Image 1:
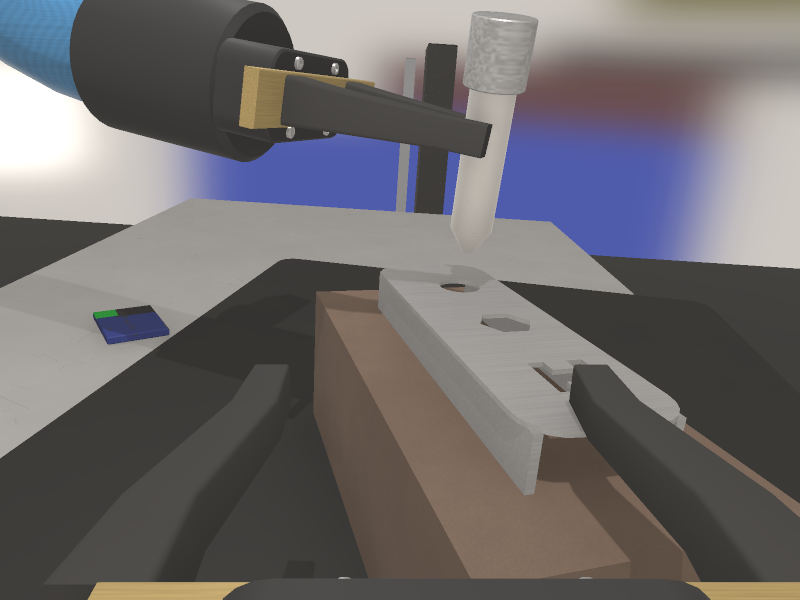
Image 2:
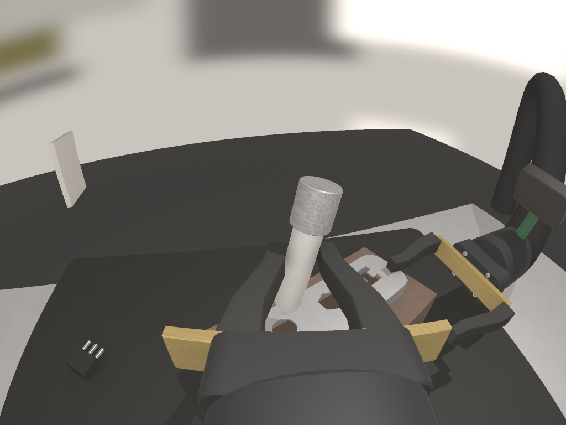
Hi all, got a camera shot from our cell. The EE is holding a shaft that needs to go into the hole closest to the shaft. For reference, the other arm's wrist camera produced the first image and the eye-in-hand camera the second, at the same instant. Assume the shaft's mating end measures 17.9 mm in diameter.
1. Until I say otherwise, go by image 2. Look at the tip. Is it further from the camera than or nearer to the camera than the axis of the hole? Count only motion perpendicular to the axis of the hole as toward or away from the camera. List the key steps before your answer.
Image 2: tip at (284, 312), hole at (284, 328)
Image 1: tip at (467, 250), hole at (459, 286)
Let g be the gap along the axis, d the offset away from image 2's camera, and s the offset to the right in image 2
s ≈ -0.6 mm
In image 2 it looks 11.1 mm out along the axis: 0.58 g + 0.81 d = 11.1
In image 1 it looks 15.8 mm out along the axis: 0.96 g - 0.06 d - 0.28 s = 15.8
Solving: g = 16.4 mm, d = 2.0 mm
Answer: further

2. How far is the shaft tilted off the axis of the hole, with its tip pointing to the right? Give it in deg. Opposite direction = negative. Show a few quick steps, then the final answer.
Tip at (284, 312)
50 mm back along its center line: (301, 253)
If it were straight, that would be at (284, 257)
The difference has a component of 18.0 px to the right
At about 1.72 px/mm, that's 18.0 / 1.72 = 10.5 mm
Its upper end leans asin(10.5 / 50) = 12° that way, so its tip points to the left
Answer: -12

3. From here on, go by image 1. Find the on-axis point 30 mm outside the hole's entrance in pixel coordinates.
(466, 219)

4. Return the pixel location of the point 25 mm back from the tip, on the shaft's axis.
(476, 197)

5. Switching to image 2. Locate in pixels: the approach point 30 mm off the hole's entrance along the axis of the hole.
(284, 301)

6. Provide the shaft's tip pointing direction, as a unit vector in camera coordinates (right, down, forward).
[-0.21, 0.89, 0.41]

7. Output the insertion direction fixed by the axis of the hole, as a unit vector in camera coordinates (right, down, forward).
[0.00, 0.87, 0.50]

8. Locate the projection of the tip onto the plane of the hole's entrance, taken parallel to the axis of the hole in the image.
(284, 326)

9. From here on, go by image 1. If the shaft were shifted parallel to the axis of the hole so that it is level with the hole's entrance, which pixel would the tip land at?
(463, 286)
